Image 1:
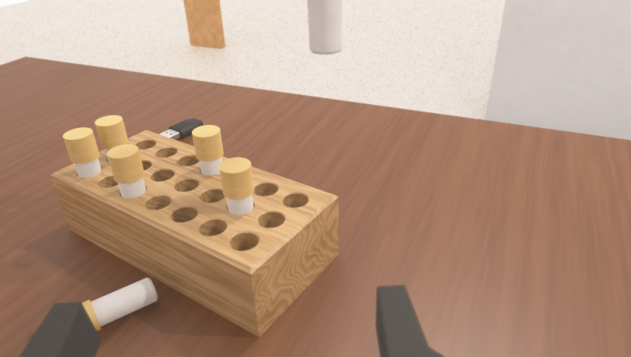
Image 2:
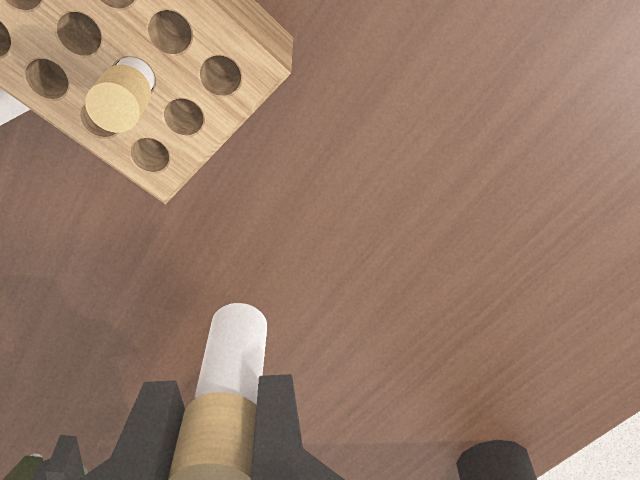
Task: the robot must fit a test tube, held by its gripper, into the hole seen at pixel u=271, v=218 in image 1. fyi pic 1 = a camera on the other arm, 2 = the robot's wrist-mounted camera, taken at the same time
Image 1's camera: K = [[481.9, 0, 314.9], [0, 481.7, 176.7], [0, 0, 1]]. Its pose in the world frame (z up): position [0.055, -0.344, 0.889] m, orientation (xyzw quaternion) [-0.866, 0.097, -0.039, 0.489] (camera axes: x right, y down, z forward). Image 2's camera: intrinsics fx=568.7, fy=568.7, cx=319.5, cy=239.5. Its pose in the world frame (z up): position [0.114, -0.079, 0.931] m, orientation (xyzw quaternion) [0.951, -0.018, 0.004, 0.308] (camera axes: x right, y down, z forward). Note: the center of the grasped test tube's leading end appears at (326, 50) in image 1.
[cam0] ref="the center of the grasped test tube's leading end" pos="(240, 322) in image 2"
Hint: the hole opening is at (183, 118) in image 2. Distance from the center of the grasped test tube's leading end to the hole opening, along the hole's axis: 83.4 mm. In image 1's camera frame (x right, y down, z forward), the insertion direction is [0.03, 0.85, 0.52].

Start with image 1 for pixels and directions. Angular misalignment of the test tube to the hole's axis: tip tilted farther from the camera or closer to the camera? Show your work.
Tip at (326, 50)
10 mm back along its center line: (325, 23)
If it were straight, that would be at (325, 23)
The difference has a component of 0.4 px farther from the camera
At about 0.71 px/mm, that's 0.4 / 0.71 = 0.6 mm
Its tail end leans asin(0.6 / 10) = 3° that way, so its tip points closer to the camera
Answer: Closer
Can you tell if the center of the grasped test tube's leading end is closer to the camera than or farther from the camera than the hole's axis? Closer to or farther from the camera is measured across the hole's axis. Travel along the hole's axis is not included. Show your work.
Image 1: tip at (326, 50), hole at (271, 218)
Image 2: tip at (240, 322), hole at (183, 118)
Let g be the gap along the axis, d the offset away from image 1's camera, and s the offset to the right in image 1
s ≈ 27.0 mm
In image 1 it looks 60.4 mm out along the axis: 0.81 g + 0.58 d - 0.04 s = 60.4
In image 2 it looks 36.8 mm out along the axis: 0.45 g - 0.83 d - 0.33 s = 36.8
Solving: g = 83.1 mm, d = -10.0 mm
Answer: Closer
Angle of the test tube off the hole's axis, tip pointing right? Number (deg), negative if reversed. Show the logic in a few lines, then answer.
Tip at (326, 50)
10 mm back along its center line: (325, 23)
If it were straight, that would be at (325, 23)
The difference has a component of 0.4 px left
At about 2.74 px/mm, that's 0.4 / 2.74 = 0.1 mm
Its tail end leans asin(0.1 / 10) = 1° that way, so its tip points right
Answer: 1
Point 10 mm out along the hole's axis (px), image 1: (269, 201)
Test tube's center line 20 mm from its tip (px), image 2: (229, 388)
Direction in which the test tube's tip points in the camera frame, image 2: [-0.01, -0.54, 0.84]
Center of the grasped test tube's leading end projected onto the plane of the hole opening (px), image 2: (262, 153)
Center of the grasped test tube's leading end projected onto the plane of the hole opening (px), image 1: (328, 228)
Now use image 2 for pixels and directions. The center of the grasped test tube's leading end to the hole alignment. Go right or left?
Left
